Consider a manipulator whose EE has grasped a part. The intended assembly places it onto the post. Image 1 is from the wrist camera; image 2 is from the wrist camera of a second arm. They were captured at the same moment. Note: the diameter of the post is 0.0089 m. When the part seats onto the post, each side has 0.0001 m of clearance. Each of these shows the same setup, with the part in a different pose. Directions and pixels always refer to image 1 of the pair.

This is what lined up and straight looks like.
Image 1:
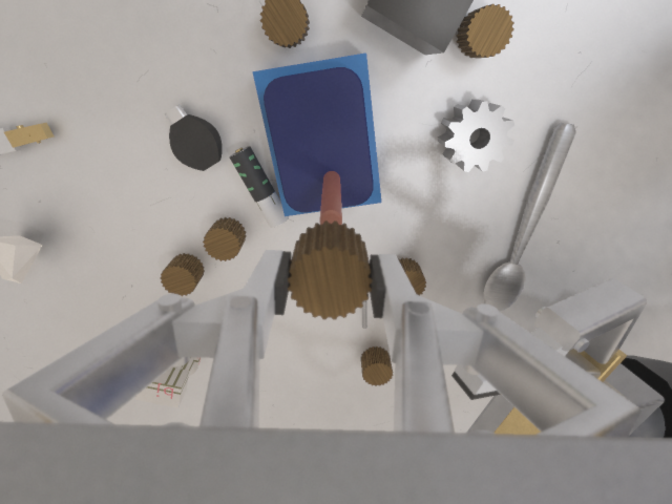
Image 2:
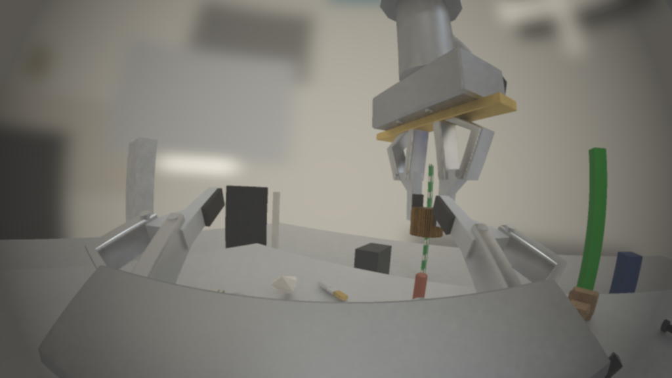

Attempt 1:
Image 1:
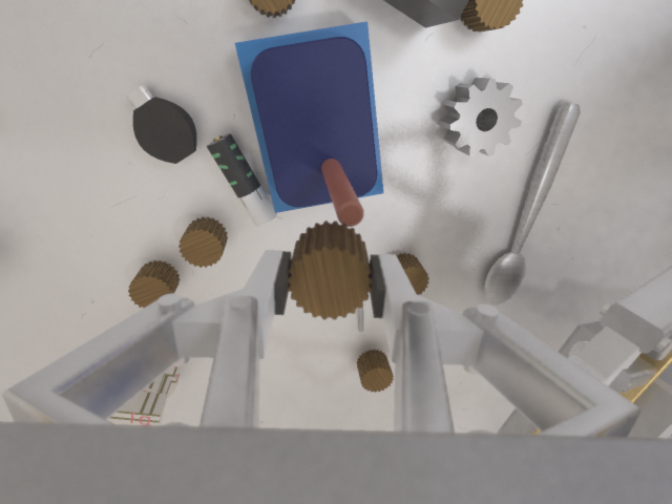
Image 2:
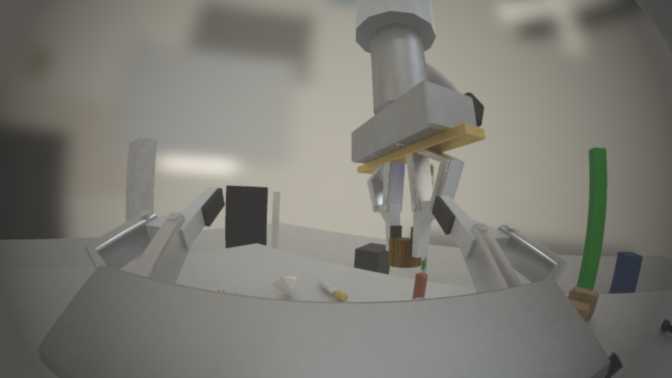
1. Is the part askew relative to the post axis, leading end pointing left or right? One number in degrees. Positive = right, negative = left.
6
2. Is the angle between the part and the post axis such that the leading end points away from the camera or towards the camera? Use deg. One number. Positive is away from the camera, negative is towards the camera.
2
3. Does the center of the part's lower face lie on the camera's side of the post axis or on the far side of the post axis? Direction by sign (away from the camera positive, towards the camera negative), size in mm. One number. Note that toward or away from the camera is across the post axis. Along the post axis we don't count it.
8
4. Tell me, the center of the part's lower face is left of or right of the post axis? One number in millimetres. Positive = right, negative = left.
-10
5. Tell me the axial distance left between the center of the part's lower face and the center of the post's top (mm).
6 mm

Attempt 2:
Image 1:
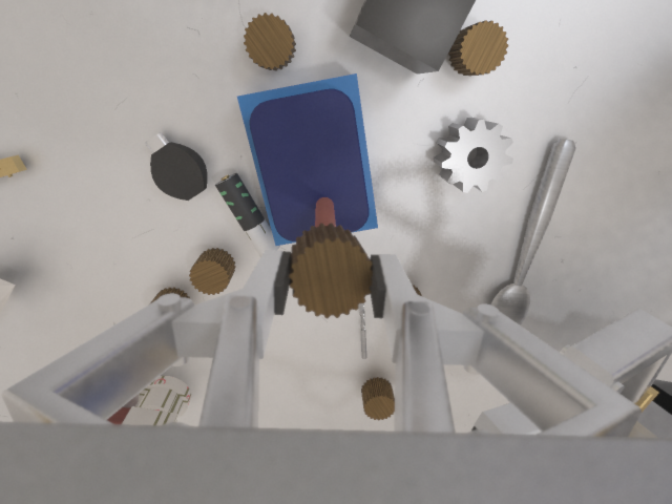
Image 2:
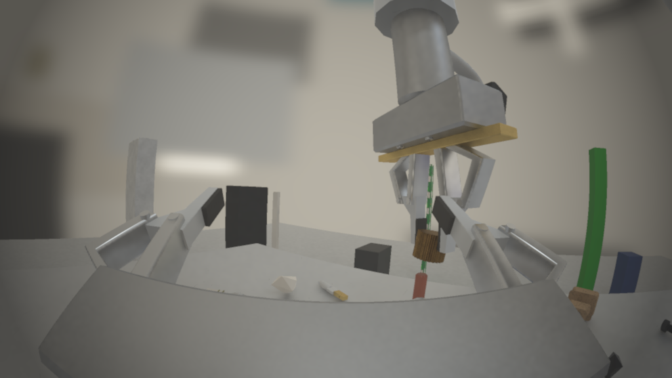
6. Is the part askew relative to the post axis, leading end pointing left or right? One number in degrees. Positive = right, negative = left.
-5
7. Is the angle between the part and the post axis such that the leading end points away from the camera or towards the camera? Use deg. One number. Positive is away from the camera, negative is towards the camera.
6
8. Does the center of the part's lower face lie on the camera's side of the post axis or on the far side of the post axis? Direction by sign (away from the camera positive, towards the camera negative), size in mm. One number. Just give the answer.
-4
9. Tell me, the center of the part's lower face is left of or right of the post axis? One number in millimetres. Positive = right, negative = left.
0
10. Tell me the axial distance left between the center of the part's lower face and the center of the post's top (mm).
11 mm
